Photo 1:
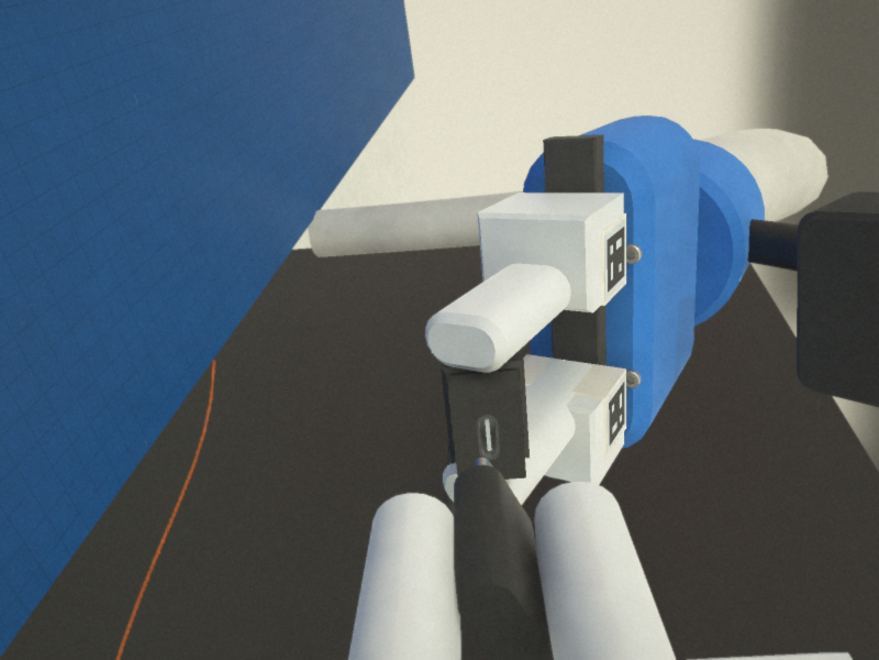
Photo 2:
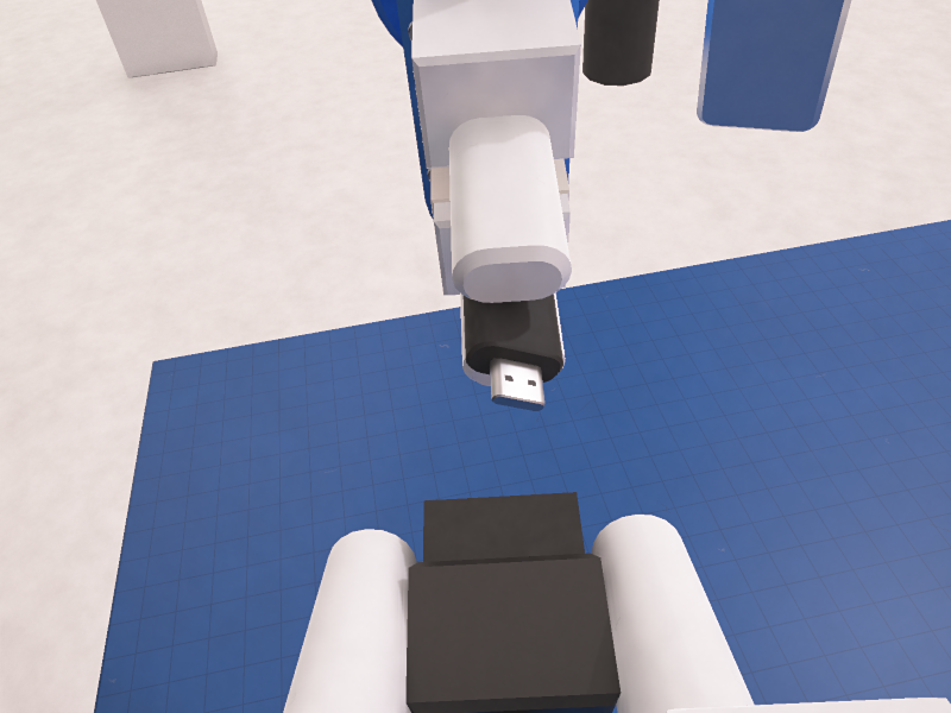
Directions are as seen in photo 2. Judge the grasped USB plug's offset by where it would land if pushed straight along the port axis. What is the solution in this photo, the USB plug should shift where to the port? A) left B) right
A
